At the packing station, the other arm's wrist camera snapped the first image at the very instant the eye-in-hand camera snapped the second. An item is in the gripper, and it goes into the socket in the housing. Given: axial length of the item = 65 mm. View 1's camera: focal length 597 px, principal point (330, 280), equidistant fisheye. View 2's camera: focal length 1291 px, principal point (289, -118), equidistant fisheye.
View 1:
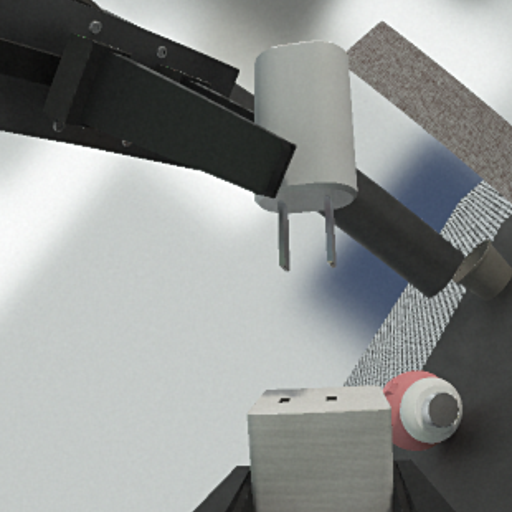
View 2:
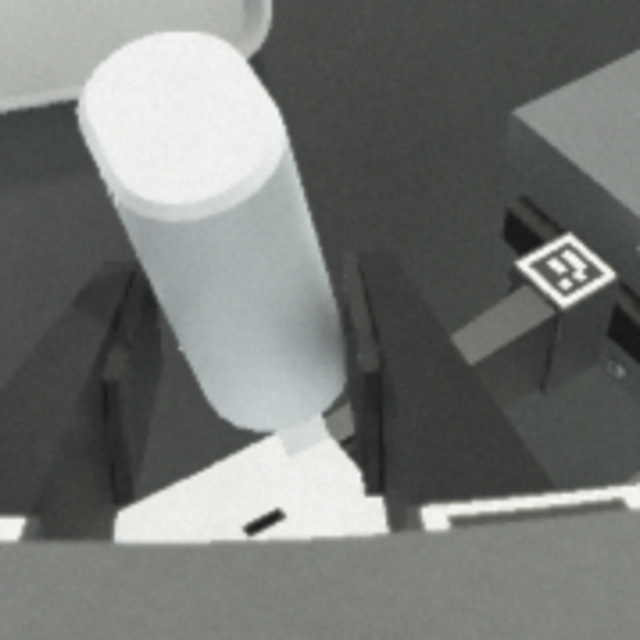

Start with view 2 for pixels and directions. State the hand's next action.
Swing the item's back end 9 degrees right and 5 degrees farther from the camera, pivoting on its leading end. Turn it 8 degrees counterclockwise, as seen from its back end. Move the item 2 mm left and 3 mm closer to the camera. Then slide it straight in.
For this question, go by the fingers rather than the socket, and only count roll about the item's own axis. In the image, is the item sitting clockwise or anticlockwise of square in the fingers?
anticlockwise
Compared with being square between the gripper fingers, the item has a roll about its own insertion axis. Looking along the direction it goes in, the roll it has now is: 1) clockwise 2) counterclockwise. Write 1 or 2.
2
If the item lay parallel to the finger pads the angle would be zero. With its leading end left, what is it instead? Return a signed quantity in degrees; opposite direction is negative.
-9
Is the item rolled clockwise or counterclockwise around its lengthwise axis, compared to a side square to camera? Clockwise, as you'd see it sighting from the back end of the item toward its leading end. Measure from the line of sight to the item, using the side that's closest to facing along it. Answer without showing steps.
counterclockwise
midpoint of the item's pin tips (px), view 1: (308, 267)
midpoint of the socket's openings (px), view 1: (308, 399)
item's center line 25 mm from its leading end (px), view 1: (305, 179)
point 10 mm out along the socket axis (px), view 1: (306, 362)
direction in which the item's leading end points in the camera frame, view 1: [0.04, 0.97, -0.22]
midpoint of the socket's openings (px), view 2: (284, 549)
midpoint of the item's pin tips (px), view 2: (288, 412)
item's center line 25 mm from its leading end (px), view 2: (252, 319)
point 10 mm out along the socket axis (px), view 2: (282, 519)
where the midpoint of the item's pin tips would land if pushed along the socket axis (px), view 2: (295, 533)
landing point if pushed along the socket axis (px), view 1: (314, 401)
